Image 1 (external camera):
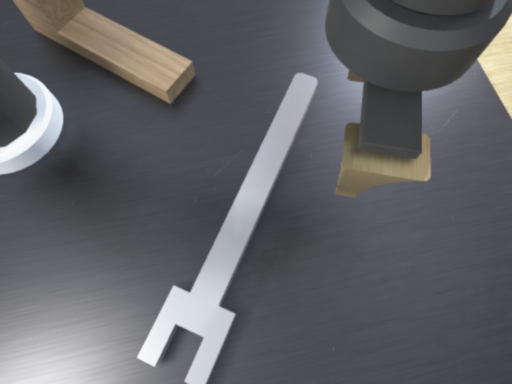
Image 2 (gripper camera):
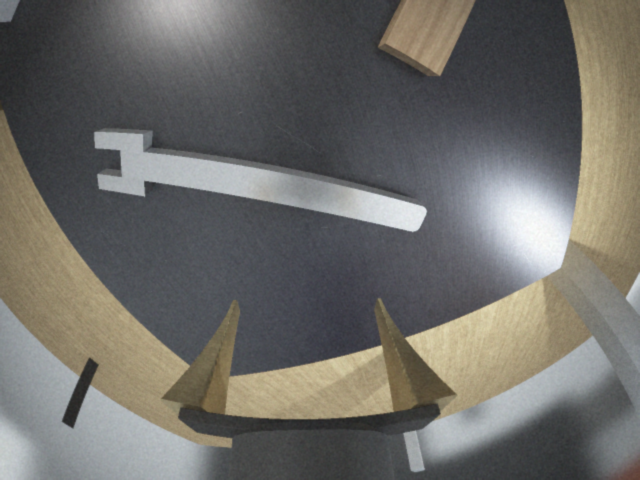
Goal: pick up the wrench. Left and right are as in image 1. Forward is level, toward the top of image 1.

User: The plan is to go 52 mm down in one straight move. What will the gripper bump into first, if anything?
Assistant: Nothing
